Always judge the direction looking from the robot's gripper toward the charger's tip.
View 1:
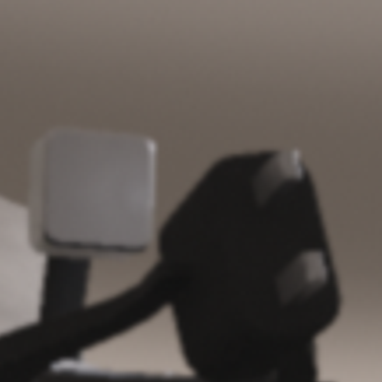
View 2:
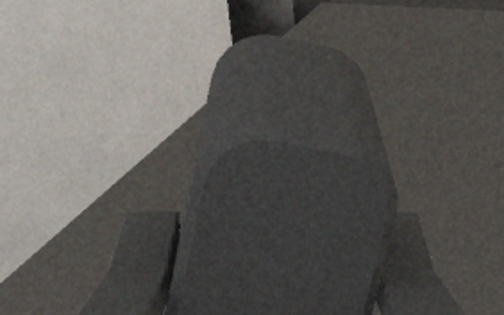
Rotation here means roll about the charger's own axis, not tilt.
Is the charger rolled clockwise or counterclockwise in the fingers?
Clockwise
